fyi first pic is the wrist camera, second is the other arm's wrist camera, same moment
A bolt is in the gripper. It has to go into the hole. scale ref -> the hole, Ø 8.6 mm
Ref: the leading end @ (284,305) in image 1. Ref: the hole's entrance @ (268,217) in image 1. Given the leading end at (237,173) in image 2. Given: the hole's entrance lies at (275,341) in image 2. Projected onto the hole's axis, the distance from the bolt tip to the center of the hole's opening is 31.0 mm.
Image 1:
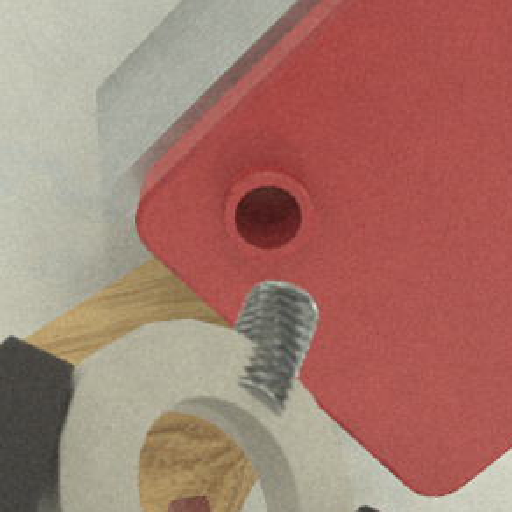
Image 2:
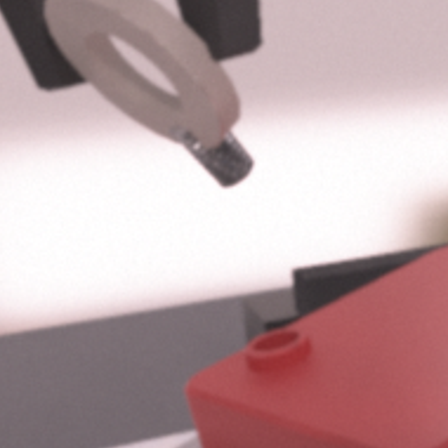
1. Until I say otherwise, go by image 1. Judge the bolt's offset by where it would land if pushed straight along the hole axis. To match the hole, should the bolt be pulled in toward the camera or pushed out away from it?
Pushed out
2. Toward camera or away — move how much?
1.0 mm away from the camera.
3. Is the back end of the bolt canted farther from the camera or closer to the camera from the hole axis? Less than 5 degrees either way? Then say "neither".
farther
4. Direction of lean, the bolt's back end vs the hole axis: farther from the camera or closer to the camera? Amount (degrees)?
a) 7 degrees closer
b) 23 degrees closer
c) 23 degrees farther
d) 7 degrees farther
c
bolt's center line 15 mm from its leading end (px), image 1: (240,416)
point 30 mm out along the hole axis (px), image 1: (275,311)
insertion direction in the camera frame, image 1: [-0.07, -0.46, 0.89]
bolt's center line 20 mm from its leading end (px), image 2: (163,89)
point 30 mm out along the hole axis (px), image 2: (233,181)
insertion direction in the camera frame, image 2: [0.20, 0.95, 0.23]
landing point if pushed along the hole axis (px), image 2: (281,337)
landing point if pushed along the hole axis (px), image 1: (275,210)
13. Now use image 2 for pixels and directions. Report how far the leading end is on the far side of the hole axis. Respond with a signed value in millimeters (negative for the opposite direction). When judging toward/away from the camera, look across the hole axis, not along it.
+0.8
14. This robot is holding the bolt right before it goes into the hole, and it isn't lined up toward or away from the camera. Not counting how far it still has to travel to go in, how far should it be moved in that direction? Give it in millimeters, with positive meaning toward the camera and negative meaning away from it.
+0.8 mm
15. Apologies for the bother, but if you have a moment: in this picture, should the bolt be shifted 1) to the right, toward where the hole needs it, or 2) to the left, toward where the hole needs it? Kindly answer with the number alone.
2
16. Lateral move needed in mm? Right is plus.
-1.1 mm
